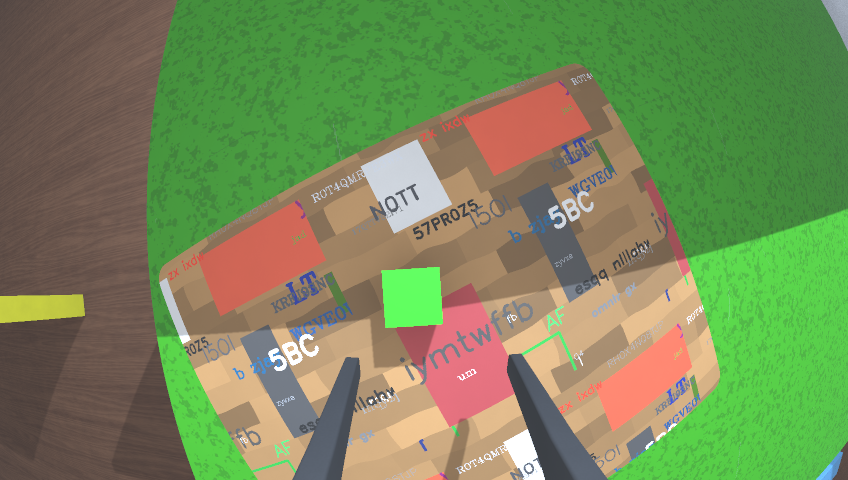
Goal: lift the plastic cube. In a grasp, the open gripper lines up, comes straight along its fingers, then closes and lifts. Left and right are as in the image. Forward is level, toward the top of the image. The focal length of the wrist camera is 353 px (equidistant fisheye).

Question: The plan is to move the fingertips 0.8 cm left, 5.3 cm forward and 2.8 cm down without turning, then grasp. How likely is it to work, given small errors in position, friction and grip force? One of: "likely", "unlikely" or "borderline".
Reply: borderline

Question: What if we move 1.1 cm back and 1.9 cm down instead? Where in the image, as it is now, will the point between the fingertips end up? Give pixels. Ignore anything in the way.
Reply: [432, 375]

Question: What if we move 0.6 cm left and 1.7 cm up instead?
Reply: [423, 375]

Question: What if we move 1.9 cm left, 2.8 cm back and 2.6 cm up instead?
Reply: [394, 439]

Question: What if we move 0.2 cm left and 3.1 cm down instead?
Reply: [428, 352]

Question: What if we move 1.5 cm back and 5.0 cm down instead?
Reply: [429, 368]

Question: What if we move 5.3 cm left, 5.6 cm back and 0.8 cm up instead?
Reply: [331, 466]

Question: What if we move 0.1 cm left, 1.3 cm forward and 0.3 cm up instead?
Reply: [432, 342]
